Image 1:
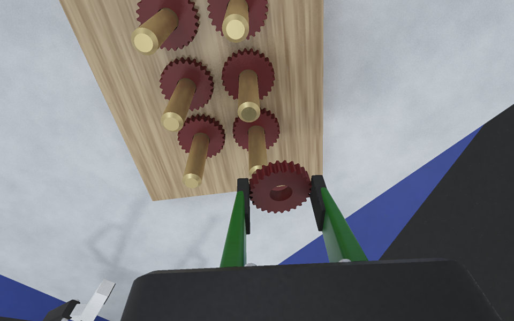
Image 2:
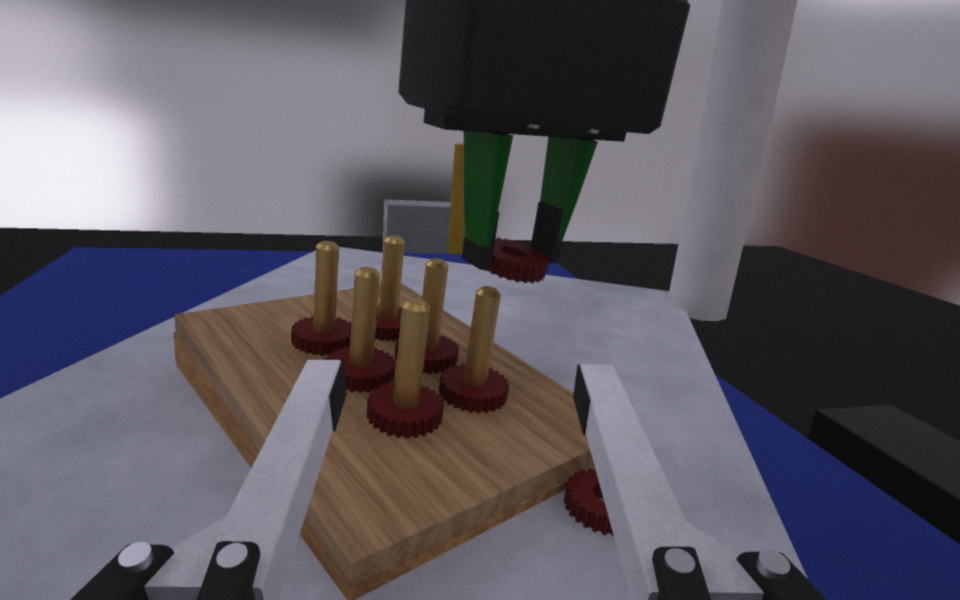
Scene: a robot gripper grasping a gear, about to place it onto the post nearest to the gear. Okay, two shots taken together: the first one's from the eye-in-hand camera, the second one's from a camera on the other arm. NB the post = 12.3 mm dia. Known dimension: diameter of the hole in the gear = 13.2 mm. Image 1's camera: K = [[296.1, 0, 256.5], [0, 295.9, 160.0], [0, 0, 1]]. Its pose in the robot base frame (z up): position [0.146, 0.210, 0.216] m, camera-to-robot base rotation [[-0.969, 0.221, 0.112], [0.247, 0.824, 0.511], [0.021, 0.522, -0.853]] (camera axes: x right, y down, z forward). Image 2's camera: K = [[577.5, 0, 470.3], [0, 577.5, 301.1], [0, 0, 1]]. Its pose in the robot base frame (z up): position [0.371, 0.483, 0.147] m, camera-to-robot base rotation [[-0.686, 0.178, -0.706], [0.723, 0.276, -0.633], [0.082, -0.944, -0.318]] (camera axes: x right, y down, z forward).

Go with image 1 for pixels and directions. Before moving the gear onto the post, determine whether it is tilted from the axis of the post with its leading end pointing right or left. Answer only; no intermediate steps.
Left
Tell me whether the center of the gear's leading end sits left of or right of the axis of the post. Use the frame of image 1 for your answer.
Right
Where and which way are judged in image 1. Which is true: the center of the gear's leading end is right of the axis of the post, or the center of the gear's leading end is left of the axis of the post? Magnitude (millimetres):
11.5 mm right
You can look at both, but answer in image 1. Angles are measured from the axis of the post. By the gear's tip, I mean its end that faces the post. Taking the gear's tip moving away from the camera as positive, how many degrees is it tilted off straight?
-6°
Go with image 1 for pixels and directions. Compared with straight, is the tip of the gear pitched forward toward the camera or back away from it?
The tip is pitched forward toward the camera.
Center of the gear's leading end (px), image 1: (278, 183)
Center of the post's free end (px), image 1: (258, 175)
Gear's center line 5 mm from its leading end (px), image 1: (280, 189)
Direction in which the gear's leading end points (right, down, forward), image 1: [-0.11, -0.66, 0.74]
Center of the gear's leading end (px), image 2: (509, 267)
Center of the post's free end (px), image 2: (489, 289)
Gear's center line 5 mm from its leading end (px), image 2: (511, 257)
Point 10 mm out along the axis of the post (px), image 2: (492, 269)
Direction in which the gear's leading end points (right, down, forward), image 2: [-0.24, 0.88, 0.40]
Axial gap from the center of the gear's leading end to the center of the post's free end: 10.0 mm
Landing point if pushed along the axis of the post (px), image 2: (505, 285)
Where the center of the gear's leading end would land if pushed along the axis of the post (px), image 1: (277, 172)
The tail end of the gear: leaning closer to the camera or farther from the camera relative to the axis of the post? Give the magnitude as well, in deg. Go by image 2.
2 degrees closer
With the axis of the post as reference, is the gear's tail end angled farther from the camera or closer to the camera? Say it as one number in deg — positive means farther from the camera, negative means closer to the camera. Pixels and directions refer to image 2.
-2
